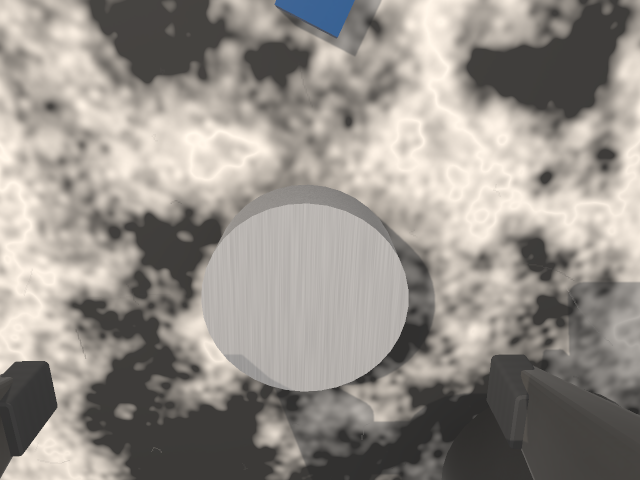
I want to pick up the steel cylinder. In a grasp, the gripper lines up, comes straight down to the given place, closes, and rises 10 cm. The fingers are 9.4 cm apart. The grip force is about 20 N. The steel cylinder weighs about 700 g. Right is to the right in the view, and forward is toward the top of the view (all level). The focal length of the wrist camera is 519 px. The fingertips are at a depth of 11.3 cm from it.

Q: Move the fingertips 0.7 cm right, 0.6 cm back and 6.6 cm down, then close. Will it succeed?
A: Yes

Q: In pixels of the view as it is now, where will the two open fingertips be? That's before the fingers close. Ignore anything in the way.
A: [169, 286] and [446, 282]

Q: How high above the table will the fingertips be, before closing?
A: 1.6 cm
